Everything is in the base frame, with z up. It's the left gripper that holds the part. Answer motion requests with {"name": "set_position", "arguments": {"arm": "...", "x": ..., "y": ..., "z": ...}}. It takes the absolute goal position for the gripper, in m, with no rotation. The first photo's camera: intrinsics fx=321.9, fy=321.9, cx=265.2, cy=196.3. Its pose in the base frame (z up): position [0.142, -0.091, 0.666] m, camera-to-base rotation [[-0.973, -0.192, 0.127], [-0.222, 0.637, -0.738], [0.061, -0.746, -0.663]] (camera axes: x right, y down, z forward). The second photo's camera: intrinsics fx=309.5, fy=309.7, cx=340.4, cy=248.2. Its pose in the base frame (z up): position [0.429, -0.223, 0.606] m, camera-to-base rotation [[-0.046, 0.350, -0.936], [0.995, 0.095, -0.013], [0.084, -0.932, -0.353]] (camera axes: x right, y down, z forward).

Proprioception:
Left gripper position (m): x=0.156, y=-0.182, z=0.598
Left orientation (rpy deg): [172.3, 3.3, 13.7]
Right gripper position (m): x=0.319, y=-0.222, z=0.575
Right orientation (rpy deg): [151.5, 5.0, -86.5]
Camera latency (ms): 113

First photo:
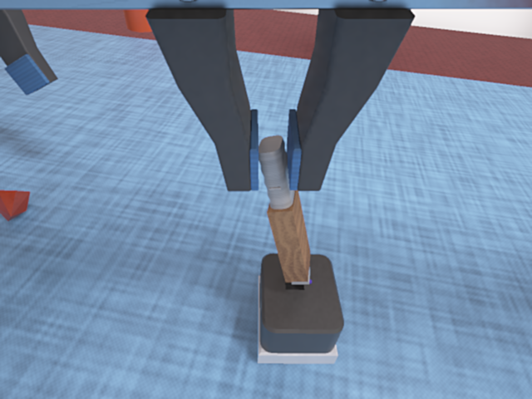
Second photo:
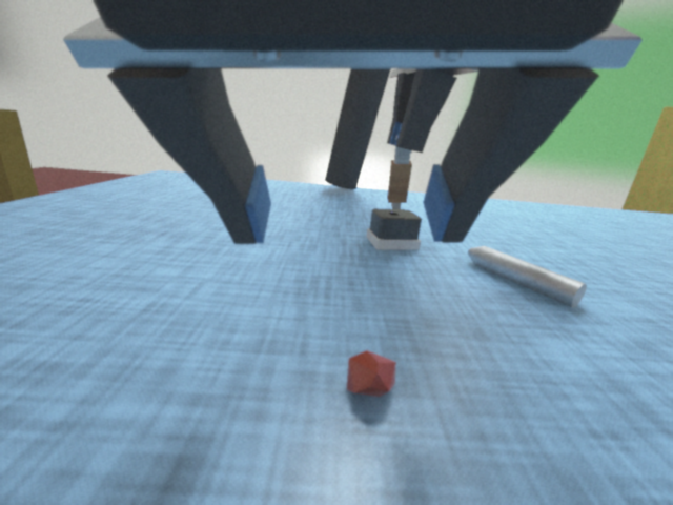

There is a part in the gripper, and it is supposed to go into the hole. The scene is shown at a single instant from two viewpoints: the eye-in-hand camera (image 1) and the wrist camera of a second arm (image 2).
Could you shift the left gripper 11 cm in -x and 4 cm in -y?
{"name": "set_position", "arguments": {"arm": "left", "x": 0.046, "y": -0.222, "z": 0.598}}
